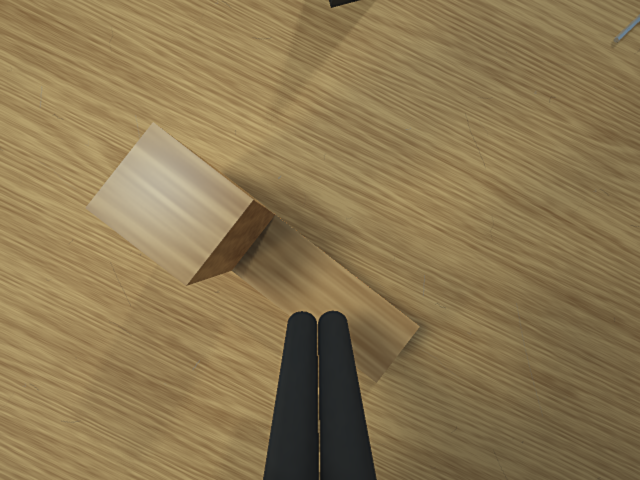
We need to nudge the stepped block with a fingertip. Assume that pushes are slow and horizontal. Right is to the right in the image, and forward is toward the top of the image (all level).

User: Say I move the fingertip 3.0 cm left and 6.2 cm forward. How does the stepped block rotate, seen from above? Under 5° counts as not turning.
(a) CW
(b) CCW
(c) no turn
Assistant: b

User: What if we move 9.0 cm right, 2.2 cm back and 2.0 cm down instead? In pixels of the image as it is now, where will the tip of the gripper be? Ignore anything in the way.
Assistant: (503, 363)

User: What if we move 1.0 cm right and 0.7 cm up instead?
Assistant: (343, 334)

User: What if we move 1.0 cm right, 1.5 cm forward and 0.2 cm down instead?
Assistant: (339, 294)

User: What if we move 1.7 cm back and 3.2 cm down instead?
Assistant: (317, 347)

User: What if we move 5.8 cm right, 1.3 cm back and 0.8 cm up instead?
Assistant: (463, 367)
